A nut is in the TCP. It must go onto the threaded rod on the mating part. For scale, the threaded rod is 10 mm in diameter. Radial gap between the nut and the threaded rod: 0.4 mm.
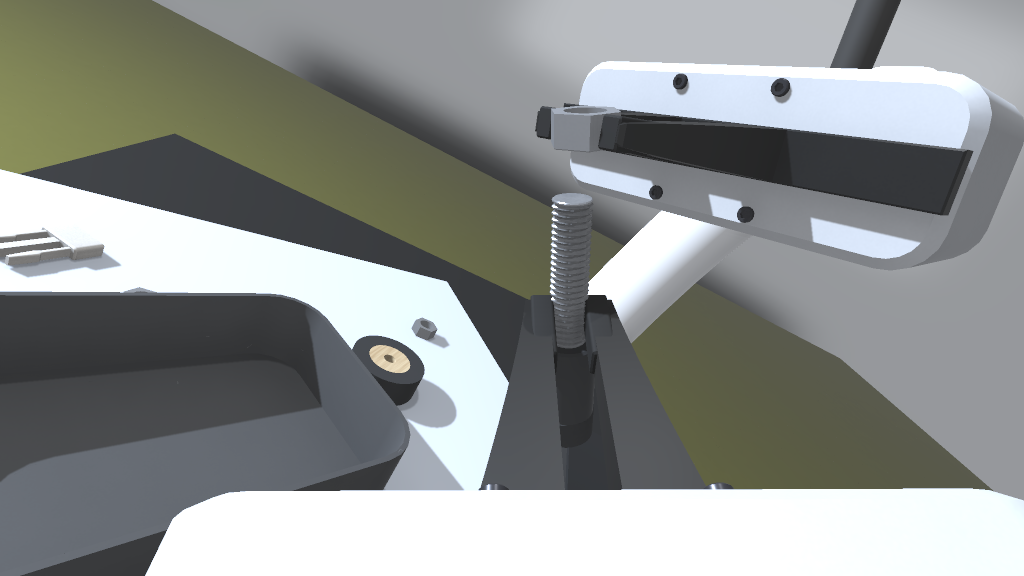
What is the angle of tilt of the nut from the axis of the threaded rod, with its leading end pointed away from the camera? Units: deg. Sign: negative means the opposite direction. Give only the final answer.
1
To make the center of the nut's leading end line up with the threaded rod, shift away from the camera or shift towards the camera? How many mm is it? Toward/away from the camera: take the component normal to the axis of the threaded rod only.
Towards, 16 mm
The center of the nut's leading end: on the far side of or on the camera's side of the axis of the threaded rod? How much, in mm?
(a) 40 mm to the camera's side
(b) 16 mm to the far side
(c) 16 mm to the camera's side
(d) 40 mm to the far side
b
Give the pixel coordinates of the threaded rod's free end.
[572, 198]
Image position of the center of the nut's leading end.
[584, 145]
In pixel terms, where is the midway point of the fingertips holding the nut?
[574, 127]
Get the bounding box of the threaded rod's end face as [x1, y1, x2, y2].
[552, 192, 593, 203]
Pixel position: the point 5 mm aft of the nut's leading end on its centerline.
[584, 124]
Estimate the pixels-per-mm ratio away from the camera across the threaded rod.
1.1
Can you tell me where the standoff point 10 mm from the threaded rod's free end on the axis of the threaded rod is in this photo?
[574, 154]
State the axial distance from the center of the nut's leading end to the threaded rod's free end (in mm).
9 mm
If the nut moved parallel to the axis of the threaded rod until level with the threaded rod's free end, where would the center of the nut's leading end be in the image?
[582, 182]
